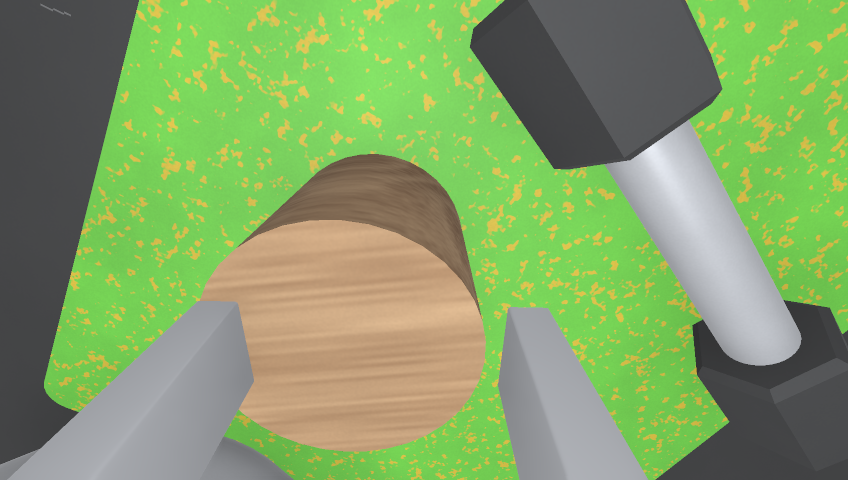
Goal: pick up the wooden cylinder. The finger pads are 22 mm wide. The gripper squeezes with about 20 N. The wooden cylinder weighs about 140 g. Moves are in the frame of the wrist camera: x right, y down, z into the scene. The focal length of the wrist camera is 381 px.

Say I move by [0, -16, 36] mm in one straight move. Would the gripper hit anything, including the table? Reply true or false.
true
